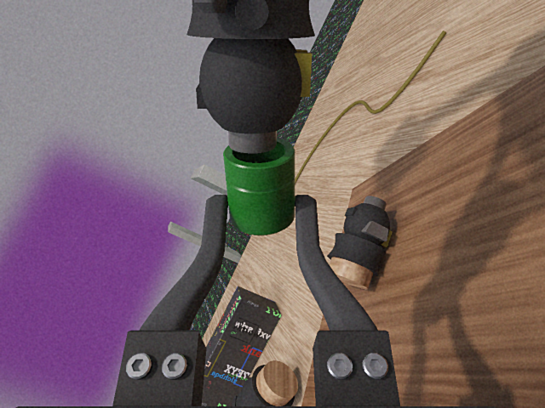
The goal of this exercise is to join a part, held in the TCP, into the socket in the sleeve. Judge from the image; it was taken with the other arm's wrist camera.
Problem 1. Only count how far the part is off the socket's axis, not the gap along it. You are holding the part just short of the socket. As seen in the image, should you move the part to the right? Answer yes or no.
Yes
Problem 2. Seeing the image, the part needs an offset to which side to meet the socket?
The right
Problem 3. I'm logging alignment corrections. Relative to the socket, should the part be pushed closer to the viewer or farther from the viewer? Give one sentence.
It should be pushed closer to the viewer.
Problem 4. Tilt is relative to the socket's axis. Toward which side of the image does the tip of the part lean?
Left
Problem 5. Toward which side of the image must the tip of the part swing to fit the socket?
Right
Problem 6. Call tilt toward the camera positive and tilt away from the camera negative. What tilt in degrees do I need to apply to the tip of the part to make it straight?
-8°
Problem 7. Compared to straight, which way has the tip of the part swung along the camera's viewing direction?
Toward the camera
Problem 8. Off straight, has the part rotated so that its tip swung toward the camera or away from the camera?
Toward the camera
